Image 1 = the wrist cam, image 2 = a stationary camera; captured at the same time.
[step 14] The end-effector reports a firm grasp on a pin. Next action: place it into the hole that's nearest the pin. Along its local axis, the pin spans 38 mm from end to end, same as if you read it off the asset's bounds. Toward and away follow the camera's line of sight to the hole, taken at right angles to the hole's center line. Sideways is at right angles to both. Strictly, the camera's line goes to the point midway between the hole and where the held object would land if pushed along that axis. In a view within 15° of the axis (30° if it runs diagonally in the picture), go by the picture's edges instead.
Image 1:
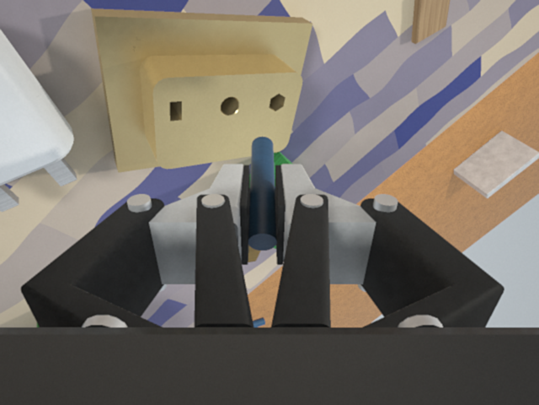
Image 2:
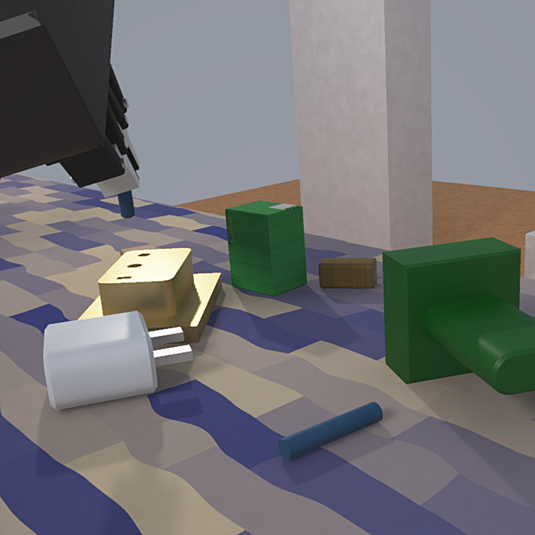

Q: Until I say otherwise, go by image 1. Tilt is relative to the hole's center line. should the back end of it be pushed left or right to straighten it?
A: right
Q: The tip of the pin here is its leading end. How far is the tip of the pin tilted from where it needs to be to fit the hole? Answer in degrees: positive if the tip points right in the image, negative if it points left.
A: +23°
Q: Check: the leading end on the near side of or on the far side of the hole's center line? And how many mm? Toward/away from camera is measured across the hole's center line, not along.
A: 0.0 mm
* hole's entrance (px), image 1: (230, 106)
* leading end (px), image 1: (262, 145)
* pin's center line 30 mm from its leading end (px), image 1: (262, 216)
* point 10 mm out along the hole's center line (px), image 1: (241, 120)
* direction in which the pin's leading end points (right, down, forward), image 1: [0.00, -0.73, 0.68]
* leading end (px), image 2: (127, 213)
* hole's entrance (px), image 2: (134, 265)
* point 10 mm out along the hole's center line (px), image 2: (132, 246)
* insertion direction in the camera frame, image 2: [0.07, 0.96, 0.28]
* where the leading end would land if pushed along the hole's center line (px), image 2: (134, 265)
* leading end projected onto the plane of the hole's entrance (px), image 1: (230, 106)
